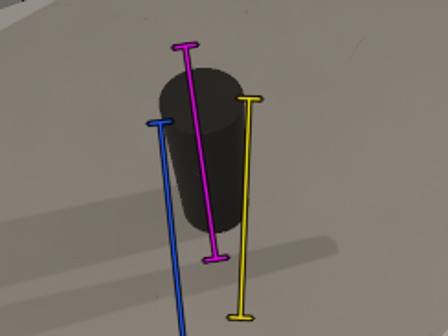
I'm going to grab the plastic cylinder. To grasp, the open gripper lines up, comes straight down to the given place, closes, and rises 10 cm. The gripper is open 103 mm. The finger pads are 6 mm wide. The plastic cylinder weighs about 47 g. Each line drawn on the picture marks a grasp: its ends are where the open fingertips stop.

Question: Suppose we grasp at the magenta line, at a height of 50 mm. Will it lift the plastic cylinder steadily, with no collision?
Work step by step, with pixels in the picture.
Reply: Open fingertips: (185, 46) and (215, 258)
Way in: clear.
The fingers overlap it by 21 mm from their tips.
Width at the pads: 30 mm
Once gripped, the pads press on it head-on.
Weight: about 47 g
Center of mass: (209, 159), 3 mm horizontally from the middle of where it's gripped
The pads can hold that.
Answer: Yes.
